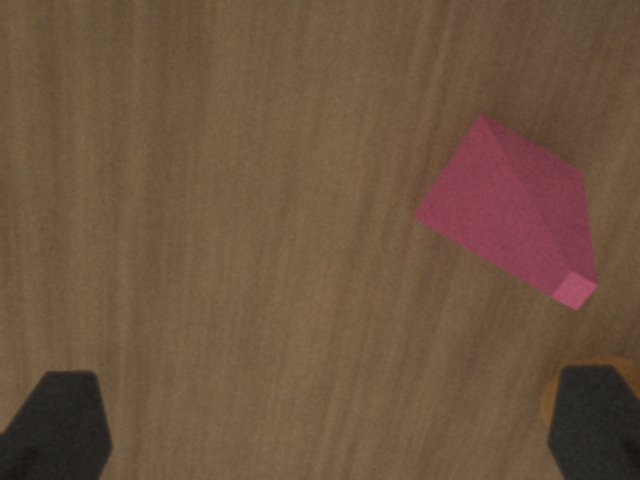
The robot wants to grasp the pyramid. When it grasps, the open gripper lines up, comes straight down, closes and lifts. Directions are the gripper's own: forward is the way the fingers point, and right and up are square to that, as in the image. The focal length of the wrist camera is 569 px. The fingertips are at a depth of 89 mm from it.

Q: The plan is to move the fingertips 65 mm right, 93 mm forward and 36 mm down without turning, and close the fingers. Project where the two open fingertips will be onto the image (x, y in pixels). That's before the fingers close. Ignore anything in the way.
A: (417, 300) and (629, 298)

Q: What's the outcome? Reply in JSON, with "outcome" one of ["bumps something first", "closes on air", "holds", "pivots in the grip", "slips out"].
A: {"outcome": "slips out"}
